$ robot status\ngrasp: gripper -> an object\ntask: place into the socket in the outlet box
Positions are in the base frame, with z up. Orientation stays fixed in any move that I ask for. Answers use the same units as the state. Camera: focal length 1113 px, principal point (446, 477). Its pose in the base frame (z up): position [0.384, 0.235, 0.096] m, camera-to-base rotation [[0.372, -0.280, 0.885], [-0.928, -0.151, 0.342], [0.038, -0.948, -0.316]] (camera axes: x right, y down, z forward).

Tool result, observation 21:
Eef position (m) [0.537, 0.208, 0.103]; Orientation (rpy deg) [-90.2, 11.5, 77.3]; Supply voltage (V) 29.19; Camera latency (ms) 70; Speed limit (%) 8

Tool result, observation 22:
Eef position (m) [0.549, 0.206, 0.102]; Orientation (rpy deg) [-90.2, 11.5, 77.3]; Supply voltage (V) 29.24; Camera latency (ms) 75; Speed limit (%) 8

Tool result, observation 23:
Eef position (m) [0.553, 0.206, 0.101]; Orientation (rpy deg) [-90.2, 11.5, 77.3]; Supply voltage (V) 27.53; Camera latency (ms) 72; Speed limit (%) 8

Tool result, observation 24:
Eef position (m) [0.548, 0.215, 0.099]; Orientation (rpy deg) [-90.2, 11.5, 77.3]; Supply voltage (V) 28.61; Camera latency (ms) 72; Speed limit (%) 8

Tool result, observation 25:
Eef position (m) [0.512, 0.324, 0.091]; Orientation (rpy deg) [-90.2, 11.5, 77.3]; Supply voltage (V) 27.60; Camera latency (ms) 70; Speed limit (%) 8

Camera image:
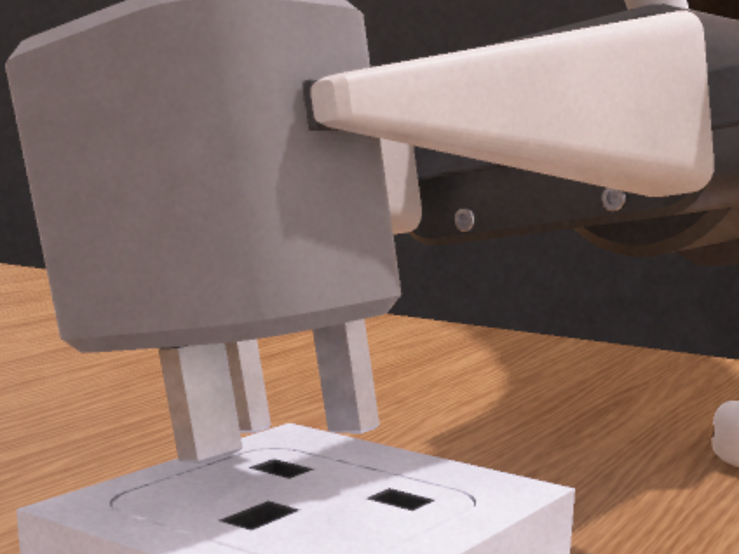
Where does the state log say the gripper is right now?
[0.512, 0.324, 0.091]
